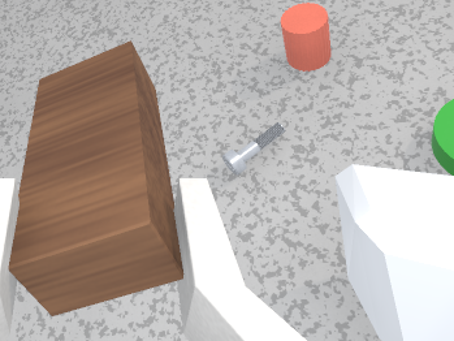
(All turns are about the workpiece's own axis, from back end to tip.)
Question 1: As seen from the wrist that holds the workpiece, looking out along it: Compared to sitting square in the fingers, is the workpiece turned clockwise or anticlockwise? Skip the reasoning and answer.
anticlockwise
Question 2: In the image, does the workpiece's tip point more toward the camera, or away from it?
away
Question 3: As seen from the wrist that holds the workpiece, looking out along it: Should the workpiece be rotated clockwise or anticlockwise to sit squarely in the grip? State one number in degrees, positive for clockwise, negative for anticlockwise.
+26
